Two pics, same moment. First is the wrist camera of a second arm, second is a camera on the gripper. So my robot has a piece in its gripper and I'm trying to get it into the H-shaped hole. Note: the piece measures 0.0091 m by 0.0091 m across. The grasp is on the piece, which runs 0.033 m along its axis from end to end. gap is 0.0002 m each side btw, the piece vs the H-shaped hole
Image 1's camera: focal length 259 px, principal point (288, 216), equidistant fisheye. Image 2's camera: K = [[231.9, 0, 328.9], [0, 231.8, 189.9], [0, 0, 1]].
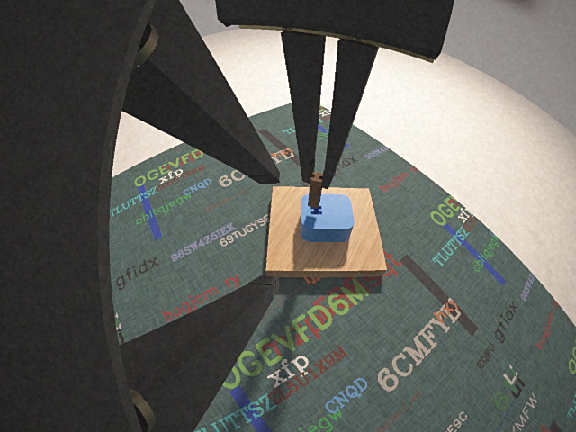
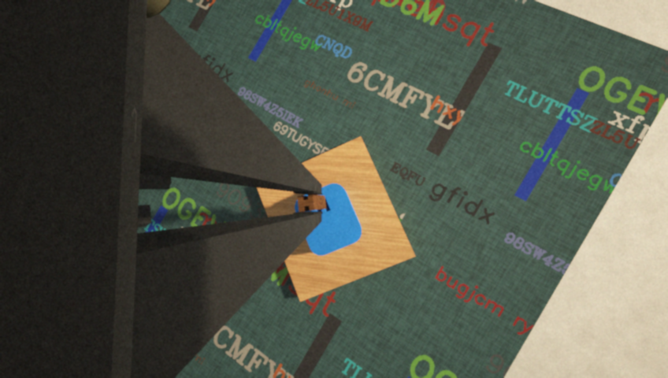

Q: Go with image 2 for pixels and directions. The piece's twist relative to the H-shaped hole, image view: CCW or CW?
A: CW

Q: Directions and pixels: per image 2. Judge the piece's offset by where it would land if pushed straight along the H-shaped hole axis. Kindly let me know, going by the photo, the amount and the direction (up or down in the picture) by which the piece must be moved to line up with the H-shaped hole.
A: Down, 2.6 mm

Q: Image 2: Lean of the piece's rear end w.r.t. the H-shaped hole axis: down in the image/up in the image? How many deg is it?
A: Down, 2°

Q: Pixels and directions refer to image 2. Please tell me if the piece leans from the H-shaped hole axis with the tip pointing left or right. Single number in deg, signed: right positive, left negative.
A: +3

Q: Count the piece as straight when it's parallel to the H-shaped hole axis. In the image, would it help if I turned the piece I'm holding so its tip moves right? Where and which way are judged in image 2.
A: No

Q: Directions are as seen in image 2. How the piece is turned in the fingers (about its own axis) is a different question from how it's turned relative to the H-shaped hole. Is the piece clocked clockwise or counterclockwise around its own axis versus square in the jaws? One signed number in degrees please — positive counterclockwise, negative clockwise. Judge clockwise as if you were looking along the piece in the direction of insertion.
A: +7
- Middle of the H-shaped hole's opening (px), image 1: (316, 210)
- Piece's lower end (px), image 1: (314, 203)
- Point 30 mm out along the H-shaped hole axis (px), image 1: (319, 186)
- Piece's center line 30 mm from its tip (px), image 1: (316, 179)
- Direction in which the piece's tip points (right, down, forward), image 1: [0.01, 0.58, 0.82]
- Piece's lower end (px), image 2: (319, 202)
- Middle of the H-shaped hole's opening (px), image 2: (321, 206)
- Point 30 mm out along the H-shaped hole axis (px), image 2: (313, 206)
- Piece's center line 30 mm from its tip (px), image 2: (307, 202)
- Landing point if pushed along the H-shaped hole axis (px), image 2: (321, 203)
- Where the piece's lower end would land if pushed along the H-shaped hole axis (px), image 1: (313, 209)
